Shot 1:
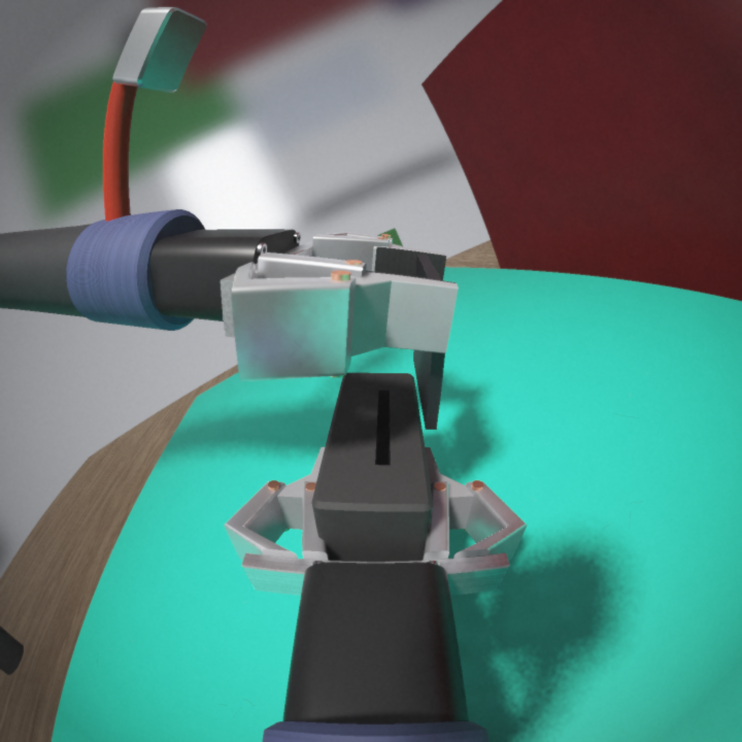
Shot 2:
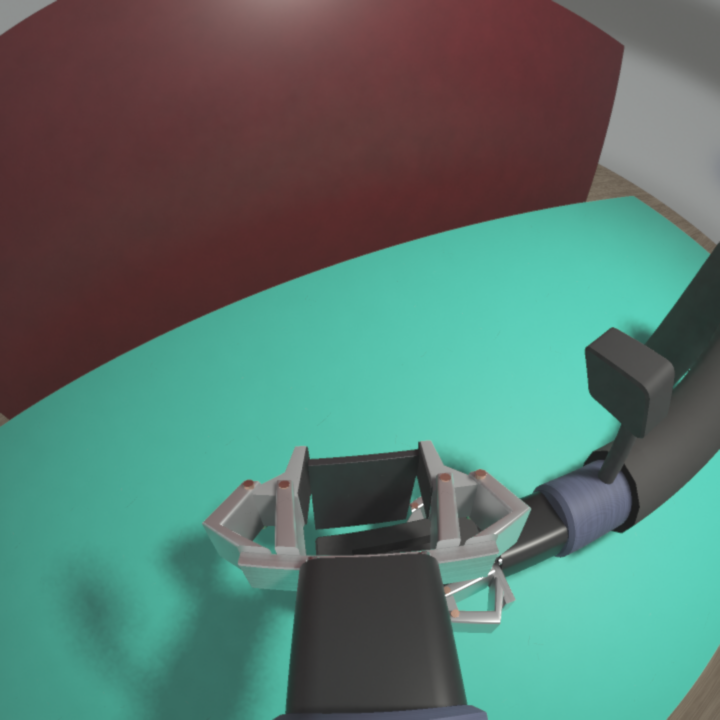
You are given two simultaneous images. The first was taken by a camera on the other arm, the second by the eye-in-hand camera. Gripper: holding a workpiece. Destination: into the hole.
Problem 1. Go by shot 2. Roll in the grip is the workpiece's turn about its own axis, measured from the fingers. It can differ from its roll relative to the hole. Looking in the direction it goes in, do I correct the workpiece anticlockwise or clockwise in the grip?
clockwise
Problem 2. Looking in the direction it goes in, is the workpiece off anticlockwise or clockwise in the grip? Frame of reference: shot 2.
anticlockwise
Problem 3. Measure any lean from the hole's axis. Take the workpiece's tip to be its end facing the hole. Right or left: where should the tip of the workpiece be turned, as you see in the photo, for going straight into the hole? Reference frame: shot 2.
right
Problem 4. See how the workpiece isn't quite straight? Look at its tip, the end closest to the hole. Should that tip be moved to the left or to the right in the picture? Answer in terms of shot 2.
Right
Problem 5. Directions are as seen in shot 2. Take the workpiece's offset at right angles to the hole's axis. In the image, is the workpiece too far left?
Yes
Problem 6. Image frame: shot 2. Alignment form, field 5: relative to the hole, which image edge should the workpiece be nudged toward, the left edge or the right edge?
Right edge
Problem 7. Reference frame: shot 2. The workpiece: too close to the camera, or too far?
Too far
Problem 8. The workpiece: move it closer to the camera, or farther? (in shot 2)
Closer
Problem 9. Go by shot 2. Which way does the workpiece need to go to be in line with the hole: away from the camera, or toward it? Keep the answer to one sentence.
It needs to go toward the camera.
